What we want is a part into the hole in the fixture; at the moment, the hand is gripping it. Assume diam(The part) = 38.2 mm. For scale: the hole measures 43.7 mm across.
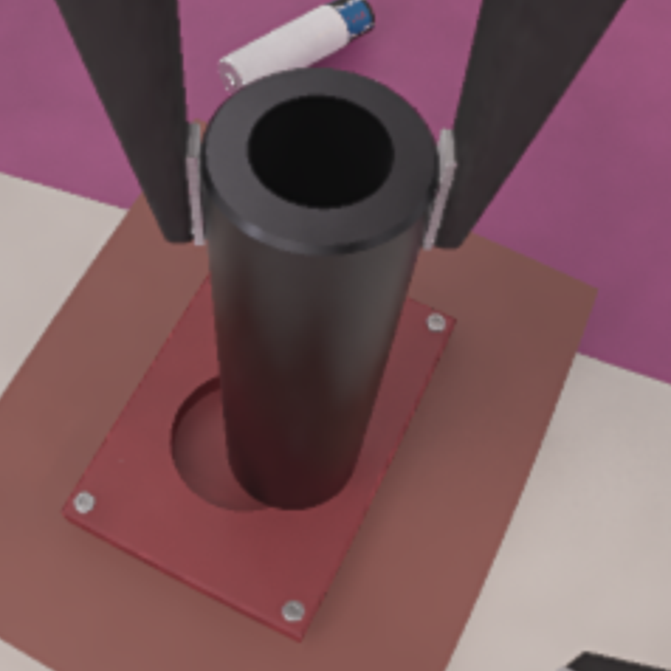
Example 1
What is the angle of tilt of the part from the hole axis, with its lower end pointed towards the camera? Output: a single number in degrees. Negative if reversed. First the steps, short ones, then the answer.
If it were straight, the part would be seen about 20° from end-on
It's seen about 20° from end-on
Its rear end leans 20 - 20 = 0°
Answer: 0
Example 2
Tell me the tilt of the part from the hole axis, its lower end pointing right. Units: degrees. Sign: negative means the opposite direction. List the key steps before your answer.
Lower end at (292, 447)
50 mm back along its center line: (299, 375)
If it were straight, that would be at (299, 375)
The difference has a component of 0.0 px right
At about 4.2 px/mm, that's 0.0 / 4.2 = 0.0 mm
Its rear end leans asin(0.0 / 50) = 0° that way
Answer: 0
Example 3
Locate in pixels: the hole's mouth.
(244, 439)
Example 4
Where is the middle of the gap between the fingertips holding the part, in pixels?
(313, 231)
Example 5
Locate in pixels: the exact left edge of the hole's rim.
(170, 436)
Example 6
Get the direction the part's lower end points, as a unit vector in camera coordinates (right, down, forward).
[-0.01, 0.45, 0.89]
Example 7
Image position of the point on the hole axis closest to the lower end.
(244, 439)
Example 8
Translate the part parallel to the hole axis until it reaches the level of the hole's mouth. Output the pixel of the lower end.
(292, 447)
